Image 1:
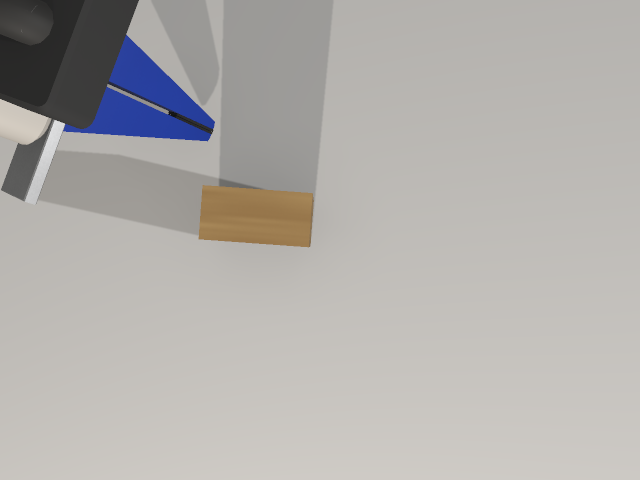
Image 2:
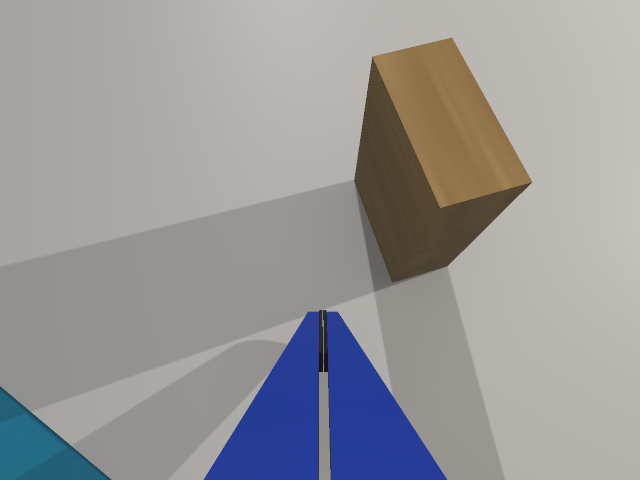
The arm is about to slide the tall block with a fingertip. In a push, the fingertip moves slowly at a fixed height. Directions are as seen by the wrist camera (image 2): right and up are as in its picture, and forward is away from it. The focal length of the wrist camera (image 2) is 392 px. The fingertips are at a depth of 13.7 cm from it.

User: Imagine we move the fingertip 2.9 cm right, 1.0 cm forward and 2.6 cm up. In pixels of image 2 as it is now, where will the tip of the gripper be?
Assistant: (399, 244)

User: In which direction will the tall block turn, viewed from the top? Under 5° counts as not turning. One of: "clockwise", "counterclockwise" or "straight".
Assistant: counterclockwise
